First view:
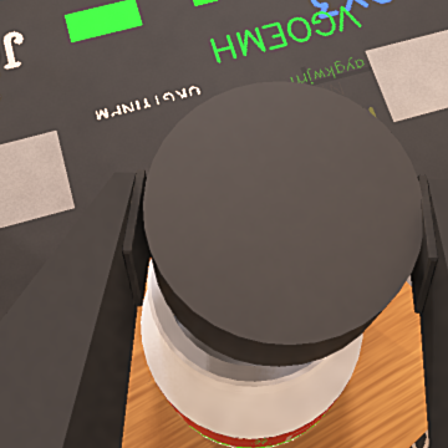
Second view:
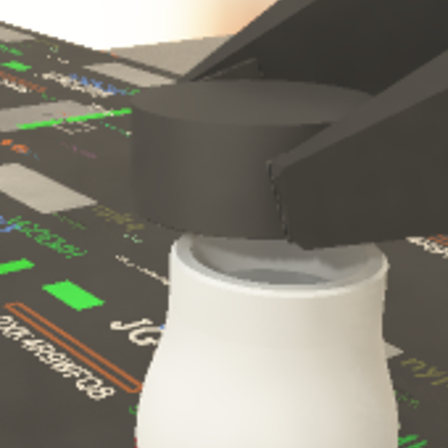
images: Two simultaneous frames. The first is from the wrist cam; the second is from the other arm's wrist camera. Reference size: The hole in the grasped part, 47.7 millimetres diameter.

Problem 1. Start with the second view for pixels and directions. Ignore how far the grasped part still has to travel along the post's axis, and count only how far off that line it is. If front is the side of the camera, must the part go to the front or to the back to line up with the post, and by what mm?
To the front, 2 mm.
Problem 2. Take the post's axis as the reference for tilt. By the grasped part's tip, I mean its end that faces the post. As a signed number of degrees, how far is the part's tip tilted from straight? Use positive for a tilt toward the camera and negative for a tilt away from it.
+3°
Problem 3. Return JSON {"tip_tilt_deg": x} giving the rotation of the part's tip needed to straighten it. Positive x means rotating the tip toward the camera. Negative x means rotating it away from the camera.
{"tip_tilt_deg": -3}
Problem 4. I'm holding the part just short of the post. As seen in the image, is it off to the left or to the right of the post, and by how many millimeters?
To the left, 7 mm
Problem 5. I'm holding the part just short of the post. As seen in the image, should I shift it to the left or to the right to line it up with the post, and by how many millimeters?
To the right, 7 mm
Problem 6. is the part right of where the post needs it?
no
